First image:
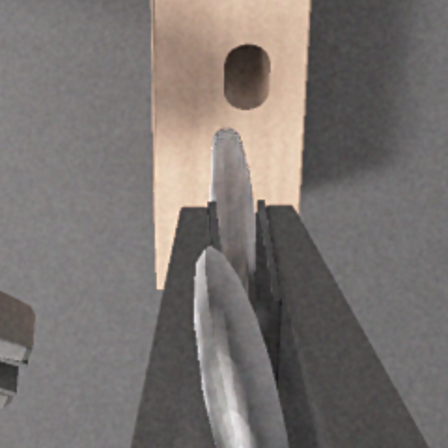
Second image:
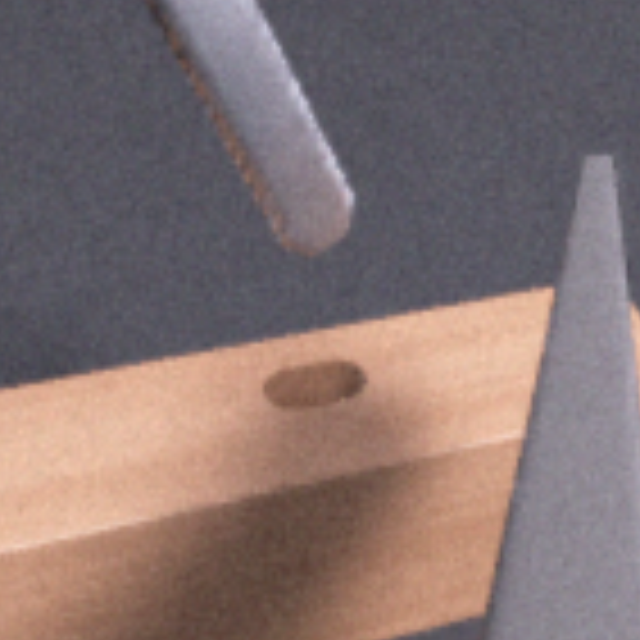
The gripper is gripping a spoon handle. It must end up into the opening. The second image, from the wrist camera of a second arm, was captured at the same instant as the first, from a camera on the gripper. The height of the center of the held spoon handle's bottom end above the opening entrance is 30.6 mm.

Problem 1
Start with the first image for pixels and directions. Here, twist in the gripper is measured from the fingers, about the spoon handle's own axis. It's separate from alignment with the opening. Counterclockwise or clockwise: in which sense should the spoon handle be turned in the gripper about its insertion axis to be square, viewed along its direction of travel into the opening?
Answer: Clockwise
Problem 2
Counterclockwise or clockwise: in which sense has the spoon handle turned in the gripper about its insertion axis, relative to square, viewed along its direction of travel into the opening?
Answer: Counterclockwise
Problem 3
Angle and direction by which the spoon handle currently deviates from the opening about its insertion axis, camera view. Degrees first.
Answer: 15° counterclockwise
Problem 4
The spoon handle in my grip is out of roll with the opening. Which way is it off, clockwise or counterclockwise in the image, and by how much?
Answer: Counterclockwise, by 15°.
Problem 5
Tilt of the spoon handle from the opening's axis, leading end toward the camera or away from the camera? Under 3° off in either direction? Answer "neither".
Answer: Away
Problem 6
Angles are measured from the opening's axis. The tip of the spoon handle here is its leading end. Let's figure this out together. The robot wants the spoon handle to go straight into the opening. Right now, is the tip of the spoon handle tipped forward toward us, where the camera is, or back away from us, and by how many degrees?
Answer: Back away from us, 22 degrees.
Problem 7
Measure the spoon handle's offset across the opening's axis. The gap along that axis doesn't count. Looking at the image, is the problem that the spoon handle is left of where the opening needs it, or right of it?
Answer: It's left of it.
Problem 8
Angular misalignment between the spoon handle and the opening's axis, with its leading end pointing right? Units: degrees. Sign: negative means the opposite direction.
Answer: 0
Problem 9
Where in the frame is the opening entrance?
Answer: x=246, y=77
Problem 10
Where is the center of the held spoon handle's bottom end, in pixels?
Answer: x=230, y=154
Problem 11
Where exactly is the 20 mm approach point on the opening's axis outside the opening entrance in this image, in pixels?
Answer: x=254, y=125
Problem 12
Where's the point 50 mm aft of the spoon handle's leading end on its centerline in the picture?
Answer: x=233, y=206
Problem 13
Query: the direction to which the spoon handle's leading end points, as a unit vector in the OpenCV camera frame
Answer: [0.05, -0.17, 0.98]
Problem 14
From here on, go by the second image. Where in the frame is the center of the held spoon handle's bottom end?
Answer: x=326, y=238
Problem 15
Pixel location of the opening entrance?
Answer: x=315, y=384
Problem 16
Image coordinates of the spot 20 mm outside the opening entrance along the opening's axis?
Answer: x=315, y=277
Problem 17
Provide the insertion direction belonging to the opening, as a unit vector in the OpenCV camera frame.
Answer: [-0.08, 0.86, 0.50]
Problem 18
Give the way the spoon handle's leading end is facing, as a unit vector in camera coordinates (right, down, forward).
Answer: [0.25, 0.72, 0.65]
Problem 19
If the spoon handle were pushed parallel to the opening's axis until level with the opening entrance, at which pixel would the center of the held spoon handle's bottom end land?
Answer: x=326, y=407
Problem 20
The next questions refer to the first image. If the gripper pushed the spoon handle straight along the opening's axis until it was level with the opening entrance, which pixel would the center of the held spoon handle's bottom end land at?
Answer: x=220, y=79
